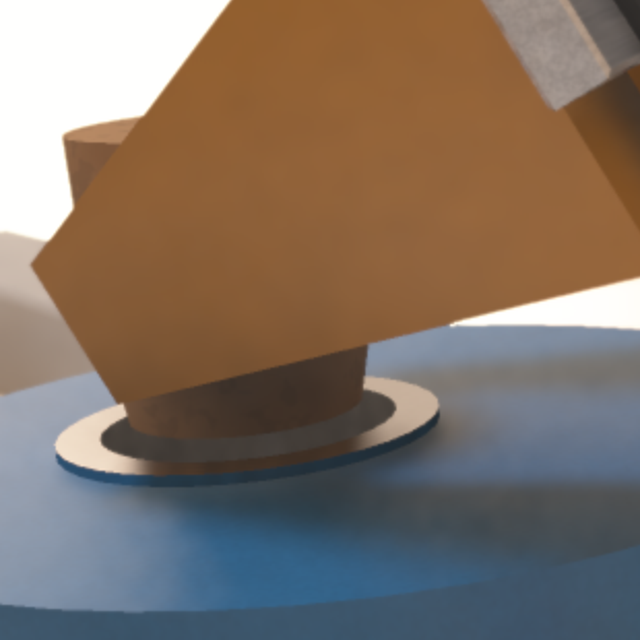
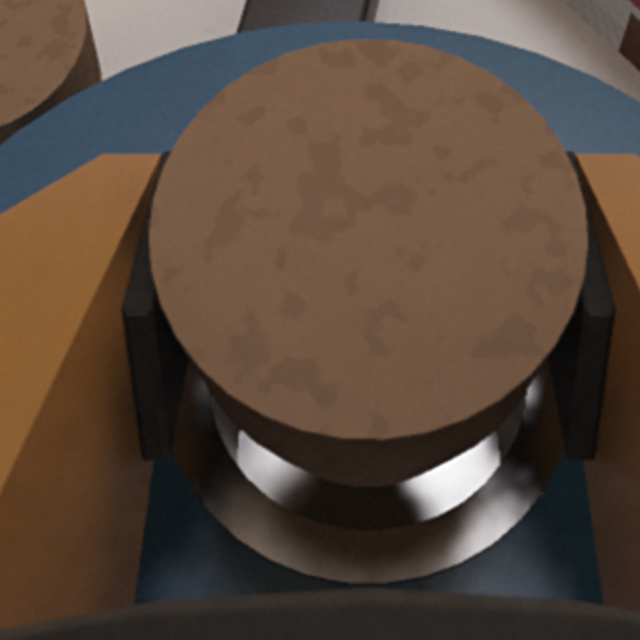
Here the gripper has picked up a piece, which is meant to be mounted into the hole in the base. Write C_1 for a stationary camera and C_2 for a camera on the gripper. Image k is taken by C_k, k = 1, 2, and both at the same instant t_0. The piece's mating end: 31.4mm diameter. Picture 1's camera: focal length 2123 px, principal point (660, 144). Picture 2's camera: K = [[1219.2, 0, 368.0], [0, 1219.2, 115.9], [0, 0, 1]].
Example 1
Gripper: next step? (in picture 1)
It's lined up and straight, so push it straight in.
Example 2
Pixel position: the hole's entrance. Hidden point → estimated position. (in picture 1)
(249, 420)
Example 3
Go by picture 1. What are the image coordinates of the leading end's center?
(246, 407)
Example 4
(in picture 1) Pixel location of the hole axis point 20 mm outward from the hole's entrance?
(233, 240)
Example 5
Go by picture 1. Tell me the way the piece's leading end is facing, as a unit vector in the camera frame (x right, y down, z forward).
[0.06, 0.99, 0.13]
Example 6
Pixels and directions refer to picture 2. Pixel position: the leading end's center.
(368, 357)
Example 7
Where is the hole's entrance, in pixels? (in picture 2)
(368, 364)
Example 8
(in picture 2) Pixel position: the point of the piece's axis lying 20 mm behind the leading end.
(368, 279)
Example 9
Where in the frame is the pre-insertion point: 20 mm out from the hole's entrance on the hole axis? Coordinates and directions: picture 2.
(368, 288)
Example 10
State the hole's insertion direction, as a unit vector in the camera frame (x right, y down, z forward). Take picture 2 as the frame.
[0.00, 0.50, 0.87]
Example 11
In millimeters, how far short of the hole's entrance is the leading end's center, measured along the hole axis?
1.5 mm
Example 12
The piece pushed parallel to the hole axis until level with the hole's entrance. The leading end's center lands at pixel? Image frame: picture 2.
(368, 362)
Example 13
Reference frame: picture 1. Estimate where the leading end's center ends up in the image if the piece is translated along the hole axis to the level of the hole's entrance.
(247, 420)
